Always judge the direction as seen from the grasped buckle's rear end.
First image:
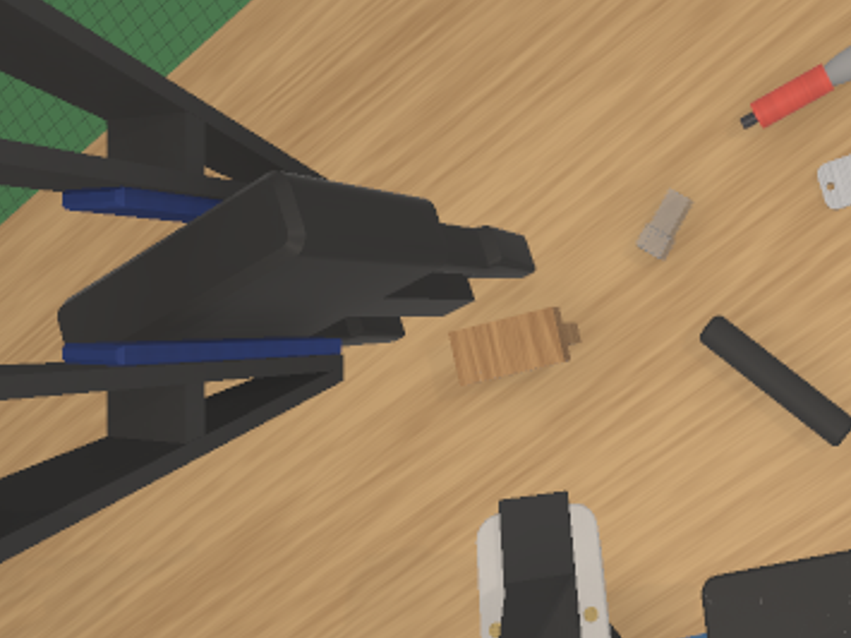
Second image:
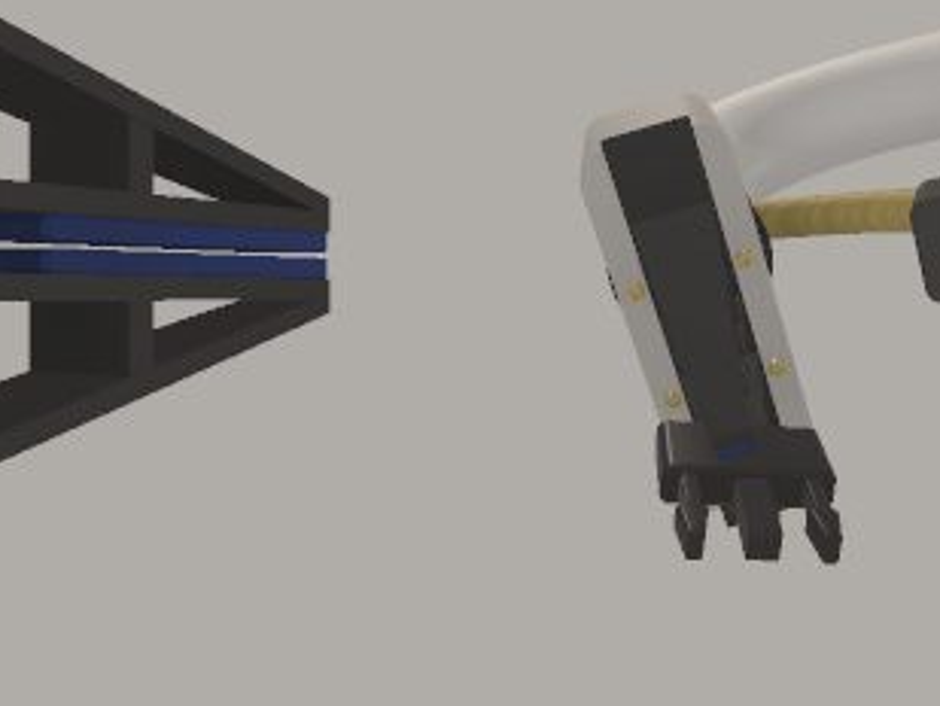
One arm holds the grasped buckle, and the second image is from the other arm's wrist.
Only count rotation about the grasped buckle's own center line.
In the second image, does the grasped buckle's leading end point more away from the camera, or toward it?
toward
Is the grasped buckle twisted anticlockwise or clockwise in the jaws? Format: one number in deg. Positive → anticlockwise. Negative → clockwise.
23
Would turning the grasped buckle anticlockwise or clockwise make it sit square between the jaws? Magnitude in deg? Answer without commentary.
clockwise, 23 degrees
